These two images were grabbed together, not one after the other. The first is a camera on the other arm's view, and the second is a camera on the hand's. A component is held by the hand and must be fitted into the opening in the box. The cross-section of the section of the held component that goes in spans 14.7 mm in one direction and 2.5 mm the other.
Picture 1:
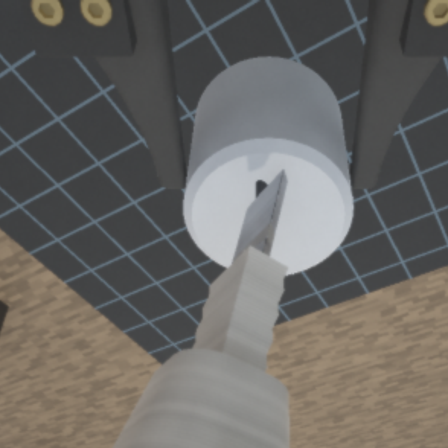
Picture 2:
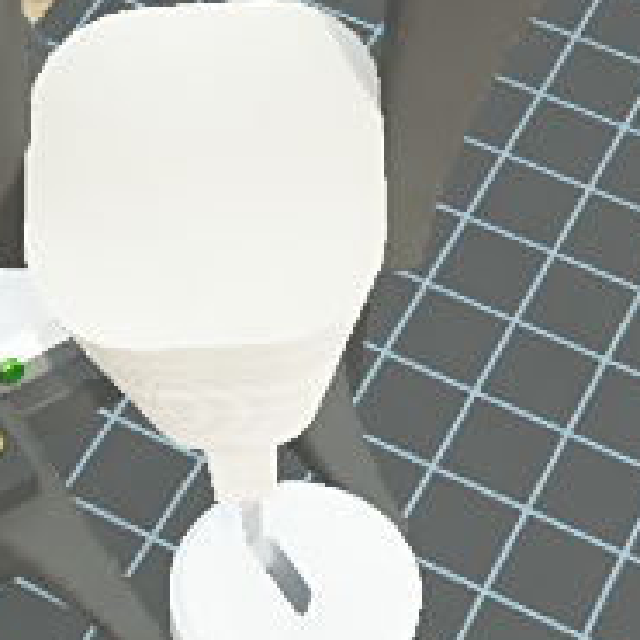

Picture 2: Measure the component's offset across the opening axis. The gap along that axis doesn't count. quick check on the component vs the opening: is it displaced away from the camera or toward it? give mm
away from the camera, 8.2 mm

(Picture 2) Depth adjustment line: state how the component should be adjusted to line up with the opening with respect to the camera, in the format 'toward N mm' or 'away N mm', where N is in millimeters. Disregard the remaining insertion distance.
toward 8.2 mm

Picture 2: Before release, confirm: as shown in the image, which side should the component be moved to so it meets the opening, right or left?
Right

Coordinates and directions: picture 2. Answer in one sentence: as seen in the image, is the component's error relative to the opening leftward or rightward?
Its error is leftward.

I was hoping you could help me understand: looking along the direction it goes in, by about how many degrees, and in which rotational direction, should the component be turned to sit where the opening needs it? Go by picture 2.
31.3° counterclockwise

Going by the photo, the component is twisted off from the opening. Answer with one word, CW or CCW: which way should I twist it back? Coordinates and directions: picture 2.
CCW

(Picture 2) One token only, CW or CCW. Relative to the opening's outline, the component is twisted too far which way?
CW

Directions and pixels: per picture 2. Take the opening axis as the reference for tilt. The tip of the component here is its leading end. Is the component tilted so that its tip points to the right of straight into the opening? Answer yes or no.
yes

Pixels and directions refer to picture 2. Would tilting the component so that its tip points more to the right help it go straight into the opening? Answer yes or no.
no

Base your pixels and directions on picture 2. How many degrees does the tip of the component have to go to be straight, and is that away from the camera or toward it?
13.1°, toward the camera

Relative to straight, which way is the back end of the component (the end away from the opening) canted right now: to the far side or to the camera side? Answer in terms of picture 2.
Camera side

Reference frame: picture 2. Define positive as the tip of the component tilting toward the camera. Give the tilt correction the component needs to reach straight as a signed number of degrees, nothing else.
13.1
